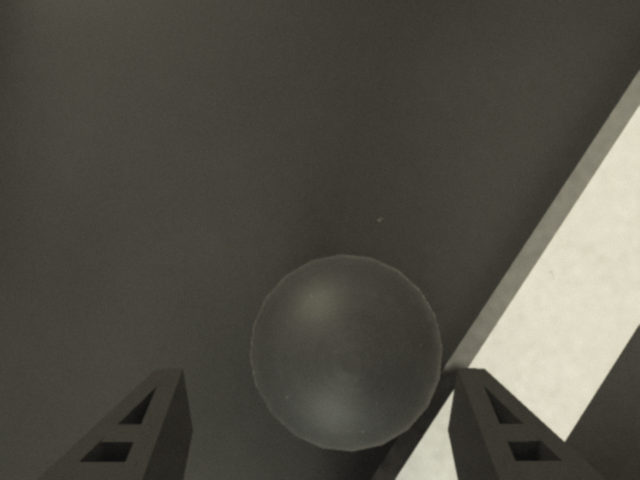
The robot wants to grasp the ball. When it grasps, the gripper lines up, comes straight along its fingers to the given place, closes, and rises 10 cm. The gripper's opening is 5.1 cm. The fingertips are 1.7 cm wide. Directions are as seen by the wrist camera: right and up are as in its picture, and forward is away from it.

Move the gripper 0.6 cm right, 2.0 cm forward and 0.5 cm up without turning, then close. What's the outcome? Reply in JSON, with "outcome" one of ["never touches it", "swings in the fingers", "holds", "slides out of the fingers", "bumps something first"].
{"outcome": "holds"}
